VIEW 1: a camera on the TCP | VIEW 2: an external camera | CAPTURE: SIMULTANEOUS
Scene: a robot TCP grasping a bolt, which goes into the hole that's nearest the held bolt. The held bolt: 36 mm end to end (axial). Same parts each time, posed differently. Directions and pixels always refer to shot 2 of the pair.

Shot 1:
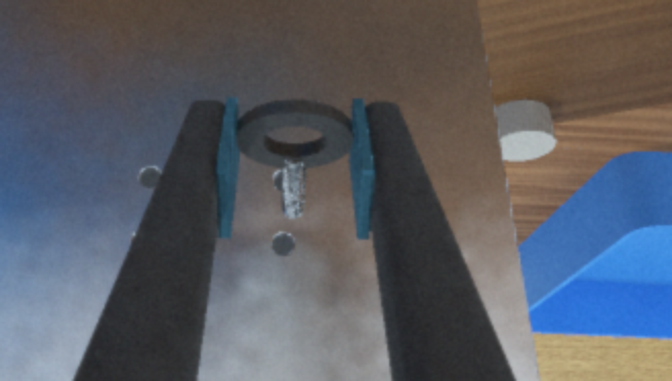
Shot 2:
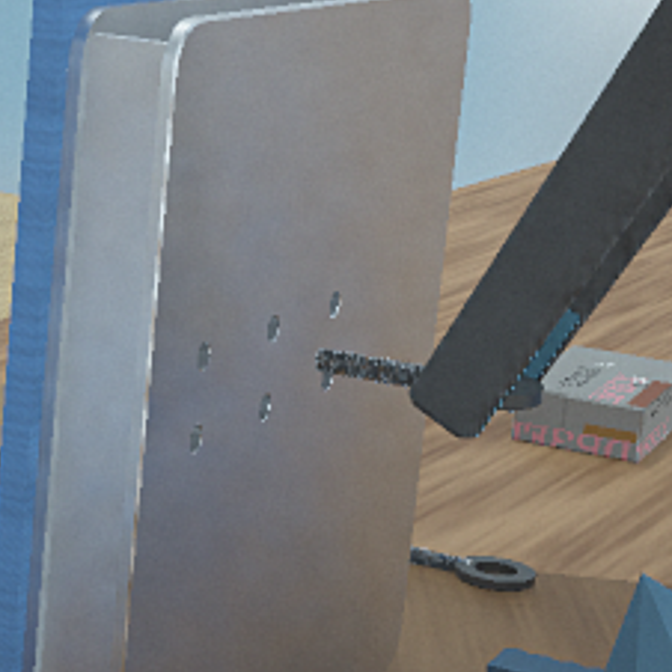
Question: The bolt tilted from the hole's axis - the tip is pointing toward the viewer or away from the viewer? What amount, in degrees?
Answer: 2° toward
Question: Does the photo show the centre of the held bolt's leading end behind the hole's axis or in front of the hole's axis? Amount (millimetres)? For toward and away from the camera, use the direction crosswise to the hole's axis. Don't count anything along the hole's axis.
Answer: 1 mm in front
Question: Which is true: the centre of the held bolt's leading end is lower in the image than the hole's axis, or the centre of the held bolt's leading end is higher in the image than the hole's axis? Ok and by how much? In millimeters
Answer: 3 mm lower

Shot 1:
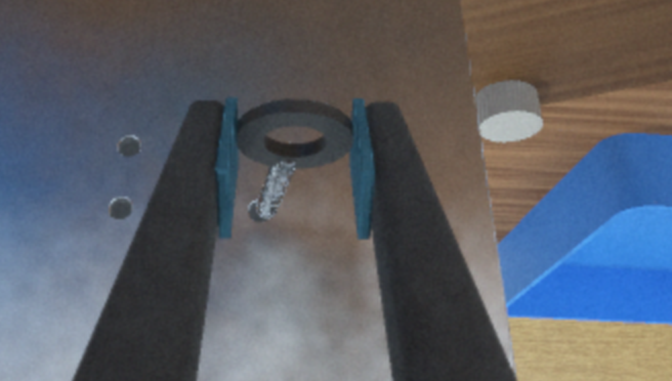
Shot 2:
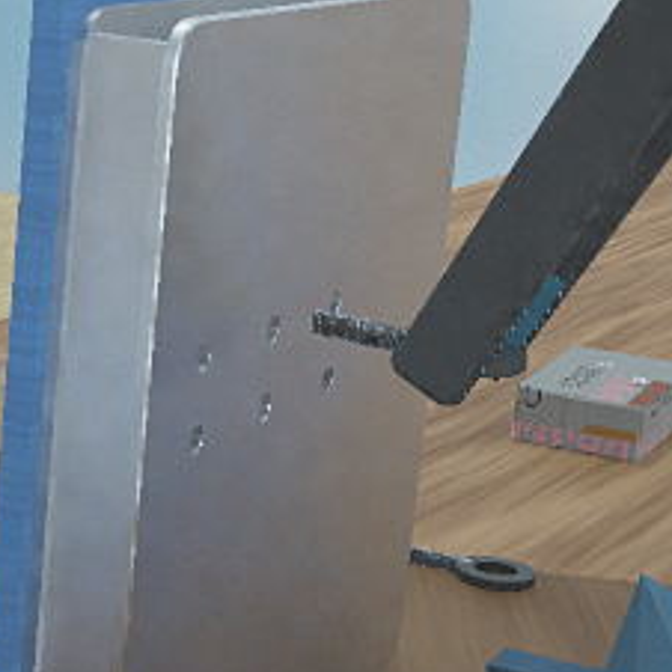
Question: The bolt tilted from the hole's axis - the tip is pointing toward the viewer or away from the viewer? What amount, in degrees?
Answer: 8° away
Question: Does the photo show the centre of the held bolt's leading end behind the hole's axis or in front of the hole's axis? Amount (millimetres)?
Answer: 2 mm in front
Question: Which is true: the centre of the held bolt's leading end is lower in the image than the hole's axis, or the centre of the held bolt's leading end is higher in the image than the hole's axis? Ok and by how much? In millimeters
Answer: 2 mm higher

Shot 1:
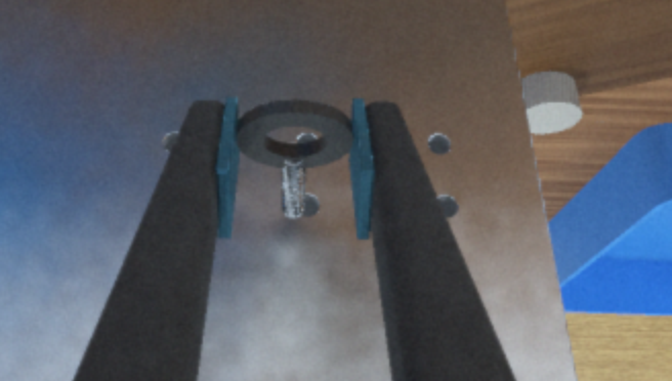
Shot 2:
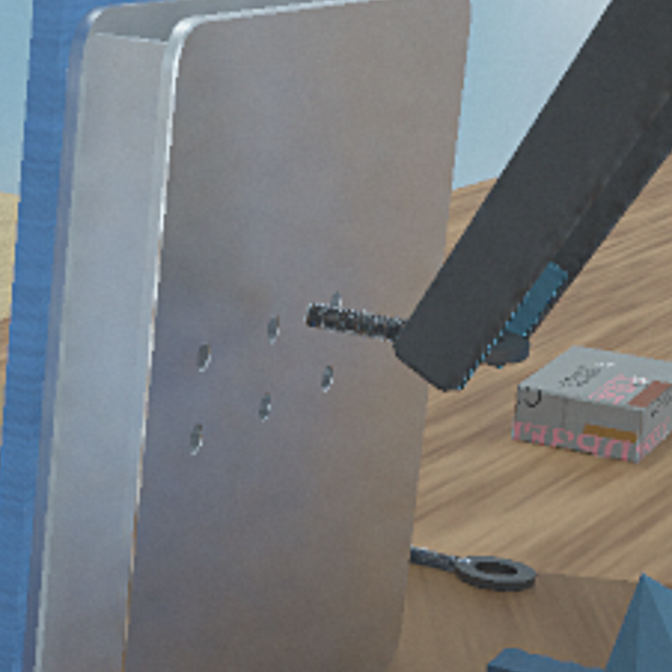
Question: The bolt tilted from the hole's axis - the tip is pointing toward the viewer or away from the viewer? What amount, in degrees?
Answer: 0°
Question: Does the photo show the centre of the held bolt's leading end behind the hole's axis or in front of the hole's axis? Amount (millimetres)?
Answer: 2 mm behind
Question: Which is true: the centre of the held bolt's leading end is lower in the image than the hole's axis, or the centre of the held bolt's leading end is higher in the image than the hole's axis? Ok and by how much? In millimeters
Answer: 3 mm higher
